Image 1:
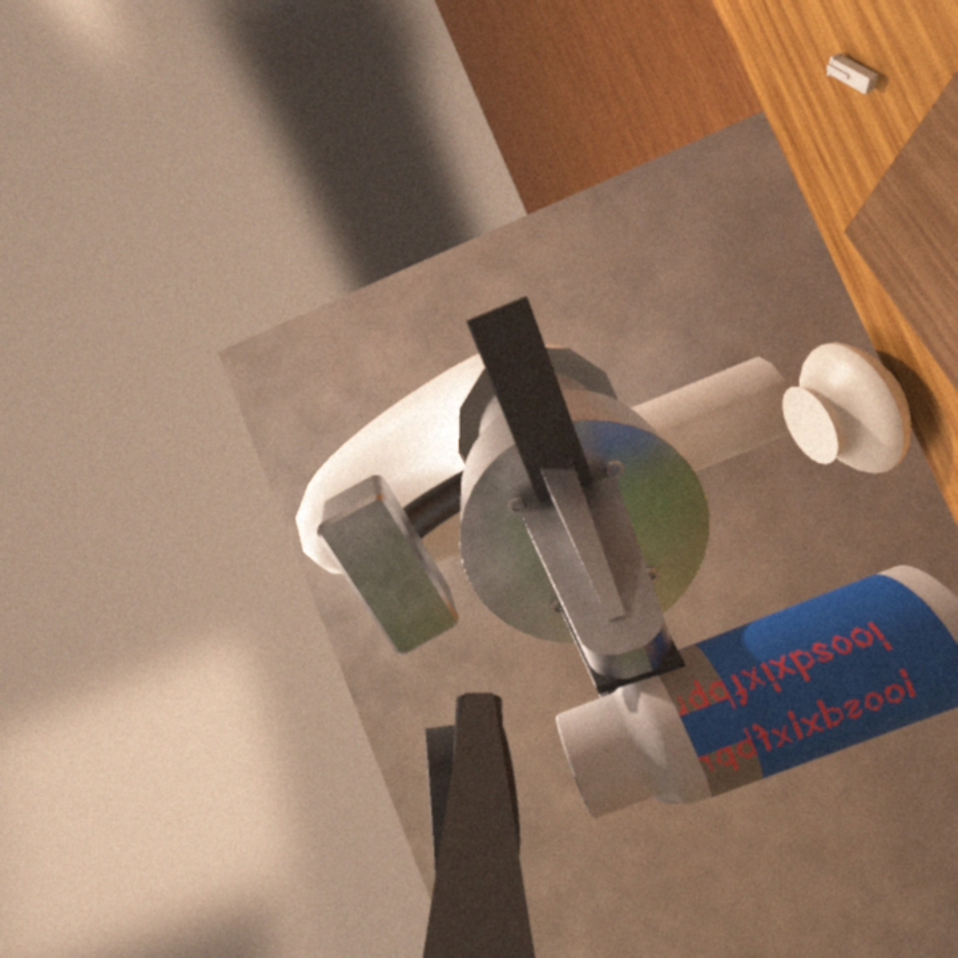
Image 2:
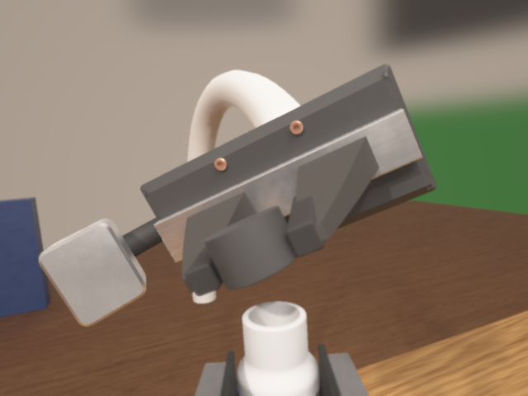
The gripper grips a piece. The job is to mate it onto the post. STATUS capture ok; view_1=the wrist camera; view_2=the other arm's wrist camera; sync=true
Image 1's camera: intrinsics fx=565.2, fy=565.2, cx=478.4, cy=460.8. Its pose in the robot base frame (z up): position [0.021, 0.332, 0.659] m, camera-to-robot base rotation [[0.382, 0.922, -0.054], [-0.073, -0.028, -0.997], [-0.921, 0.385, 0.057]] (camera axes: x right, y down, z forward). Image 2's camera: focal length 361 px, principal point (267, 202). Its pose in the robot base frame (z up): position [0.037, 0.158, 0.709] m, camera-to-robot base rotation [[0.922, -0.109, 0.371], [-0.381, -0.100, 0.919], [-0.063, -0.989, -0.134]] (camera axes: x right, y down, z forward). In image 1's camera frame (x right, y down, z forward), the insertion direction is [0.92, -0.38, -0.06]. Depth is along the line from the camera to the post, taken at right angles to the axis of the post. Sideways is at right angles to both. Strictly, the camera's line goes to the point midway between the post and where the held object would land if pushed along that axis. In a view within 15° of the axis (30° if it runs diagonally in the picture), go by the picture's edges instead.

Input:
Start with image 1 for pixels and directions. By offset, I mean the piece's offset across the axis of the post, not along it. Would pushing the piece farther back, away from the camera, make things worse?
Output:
No
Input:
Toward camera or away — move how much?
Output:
2.1 mm away from the camera.
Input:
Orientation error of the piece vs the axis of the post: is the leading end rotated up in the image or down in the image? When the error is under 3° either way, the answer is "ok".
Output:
Down
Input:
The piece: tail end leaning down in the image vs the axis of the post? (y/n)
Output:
No
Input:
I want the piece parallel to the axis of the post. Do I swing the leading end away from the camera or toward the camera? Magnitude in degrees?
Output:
Toward, 19°
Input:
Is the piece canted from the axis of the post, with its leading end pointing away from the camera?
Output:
Yes
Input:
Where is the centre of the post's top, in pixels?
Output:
(574, 764)
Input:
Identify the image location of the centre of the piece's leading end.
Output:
(507, 786)
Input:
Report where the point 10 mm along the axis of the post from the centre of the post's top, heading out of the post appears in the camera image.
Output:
(518, 786)
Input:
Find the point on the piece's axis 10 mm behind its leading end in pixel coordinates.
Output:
(446, 795)
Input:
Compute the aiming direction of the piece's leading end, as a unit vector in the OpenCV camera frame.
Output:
[0.99, -0.06, 0.14]
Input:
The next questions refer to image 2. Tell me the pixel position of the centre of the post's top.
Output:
(274, 314)
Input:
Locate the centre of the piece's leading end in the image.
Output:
(263, 269)
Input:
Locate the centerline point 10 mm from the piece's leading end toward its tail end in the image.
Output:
(246, 233)
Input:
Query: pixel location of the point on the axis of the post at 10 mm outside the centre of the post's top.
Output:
(271, 275)
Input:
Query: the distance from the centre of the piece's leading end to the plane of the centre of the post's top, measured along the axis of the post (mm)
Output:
11.3 mm
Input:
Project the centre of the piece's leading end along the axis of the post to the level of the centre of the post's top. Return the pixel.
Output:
(266, 312)
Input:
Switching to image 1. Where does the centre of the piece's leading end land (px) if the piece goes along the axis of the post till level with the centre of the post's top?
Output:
(572, 761)
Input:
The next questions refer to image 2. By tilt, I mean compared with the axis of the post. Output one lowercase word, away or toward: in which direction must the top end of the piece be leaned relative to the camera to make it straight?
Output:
toward
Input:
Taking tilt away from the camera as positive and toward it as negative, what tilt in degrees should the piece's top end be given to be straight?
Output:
-5°
